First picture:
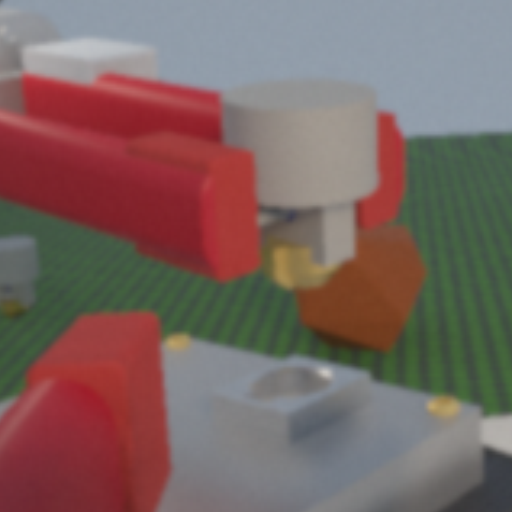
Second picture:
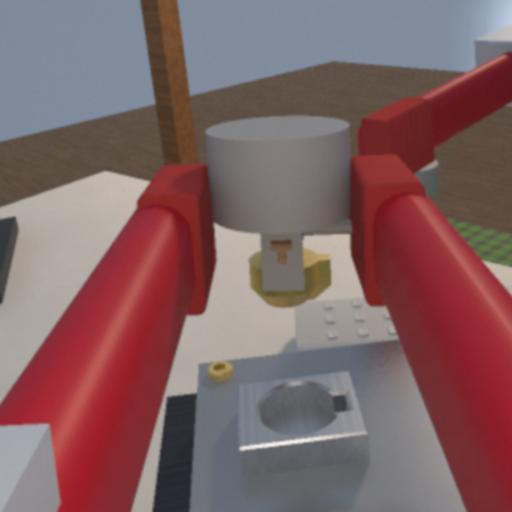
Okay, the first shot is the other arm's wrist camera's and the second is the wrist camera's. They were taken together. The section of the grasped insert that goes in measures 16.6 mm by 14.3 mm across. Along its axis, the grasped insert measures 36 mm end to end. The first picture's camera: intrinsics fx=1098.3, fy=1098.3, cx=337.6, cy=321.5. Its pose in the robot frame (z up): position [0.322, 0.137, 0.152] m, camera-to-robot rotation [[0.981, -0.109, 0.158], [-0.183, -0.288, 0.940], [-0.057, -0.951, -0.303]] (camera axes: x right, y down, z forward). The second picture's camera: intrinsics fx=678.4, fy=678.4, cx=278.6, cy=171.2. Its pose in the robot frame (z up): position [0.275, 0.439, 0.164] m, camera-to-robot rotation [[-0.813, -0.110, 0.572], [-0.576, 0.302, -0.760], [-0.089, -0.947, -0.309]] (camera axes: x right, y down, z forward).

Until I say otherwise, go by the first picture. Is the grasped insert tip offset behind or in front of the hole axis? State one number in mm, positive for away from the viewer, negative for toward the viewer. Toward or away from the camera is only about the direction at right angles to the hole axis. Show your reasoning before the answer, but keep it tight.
The first picture: tip at (305, 279), hole at (291, 381)
The second picture: tip at (285, 298), hole at (298, 406)
Let g be the gap along the axis, d the offset away from the first picture's camera, and s the offset to the right in the first picture
s ≈ 4.3 mm
In the first picture it looks 19.4 mm out along the axis: 0.94 g + 0.35 d = 19.4
In the second picture it looks 21.1 mm out along the axis: 0.8 g - 0.43 d + 0.42 s = 21.1
Solving: g = 22.1 mm, d = -3.8 mm
=> -3.8

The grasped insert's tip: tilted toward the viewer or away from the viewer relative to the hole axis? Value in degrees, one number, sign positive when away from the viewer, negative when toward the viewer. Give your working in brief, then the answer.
If it were straight, the grasped insert would be seen about 75° from end-on
It's seen about 69° from end-on
Its upper end leans 75 - 69 = 6° toward the viewer, so its tip points away from the viewer
=> 6

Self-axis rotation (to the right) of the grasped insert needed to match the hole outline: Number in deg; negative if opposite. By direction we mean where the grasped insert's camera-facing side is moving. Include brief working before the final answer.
Across its tip, its midline runs from (286, 286) to (324, 272)
Matched to the hole, that would run from (288, 287) to (322, 272)
So it's rolled about 5° to the left
=> 5

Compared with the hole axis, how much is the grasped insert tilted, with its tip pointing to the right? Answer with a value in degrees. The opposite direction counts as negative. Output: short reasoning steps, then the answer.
Tip at (305, 279)
30 mm back along its center line: (300, 125)
If it were straight, that would be at (295, 123)
The difference has a component of 4.6 px to the right
At about 5.44 px/mm, that's 4.6 / 5.44 = 0.8 mm
Its upper end leans asin(0.8 / 30) = 2° that way, so its tip points to the left
=> -2
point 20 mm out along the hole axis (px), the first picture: (284, 286)
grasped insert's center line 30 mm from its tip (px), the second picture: (278, 156)
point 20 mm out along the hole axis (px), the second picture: (290, 322)
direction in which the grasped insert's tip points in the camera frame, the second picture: [0.05, 0.97, 0.23]
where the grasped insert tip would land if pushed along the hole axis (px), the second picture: (294, 389)
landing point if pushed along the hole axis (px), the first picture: (313, 386)
